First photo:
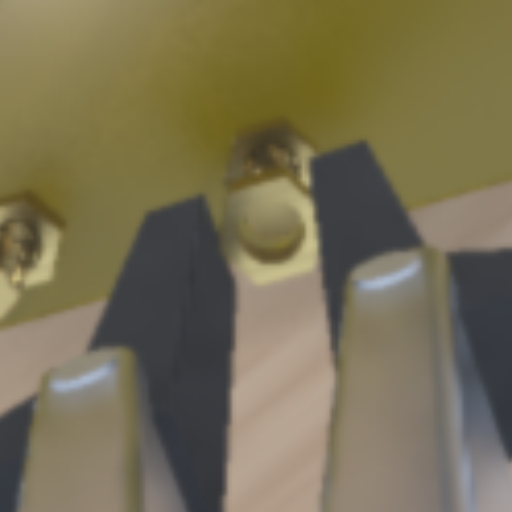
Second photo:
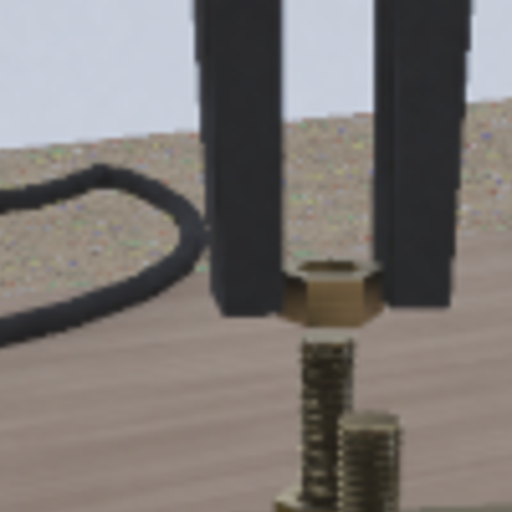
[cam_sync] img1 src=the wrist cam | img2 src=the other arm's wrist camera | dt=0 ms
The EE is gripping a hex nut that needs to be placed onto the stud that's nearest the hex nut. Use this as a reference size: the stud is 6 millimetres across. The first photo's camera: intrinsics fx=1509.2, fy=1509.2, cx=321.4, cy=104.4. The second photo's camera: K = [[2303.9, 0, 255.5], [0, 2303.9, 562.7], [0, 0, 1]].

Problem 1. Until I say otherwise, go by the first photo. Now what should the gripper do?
It's lined up and straight, so slide it straight on.
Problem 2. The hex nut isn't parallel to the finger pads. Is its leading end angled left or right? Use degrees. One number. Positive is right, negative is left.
0
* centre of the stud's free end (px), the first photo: [272, 211]
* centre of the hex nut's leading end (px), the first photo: [271, 217]
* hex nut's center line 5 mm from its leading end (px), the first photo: [271, 231]
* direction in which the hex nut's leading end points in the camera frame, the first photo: [-0.04, -0.19, 0.98]
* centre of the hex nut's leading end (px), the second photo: [329, 316]
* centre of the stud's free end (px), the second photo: [327, 336]
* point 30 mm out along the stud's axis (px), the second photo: [328, 36]
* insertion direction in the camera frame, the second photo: [0.01, 0.94, 0.35]
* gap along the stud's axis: 2.1 mm
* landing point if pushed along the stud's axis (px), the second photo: [329, 336]
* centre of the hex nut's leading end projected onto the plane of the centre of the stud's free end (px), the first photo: [271, 212]
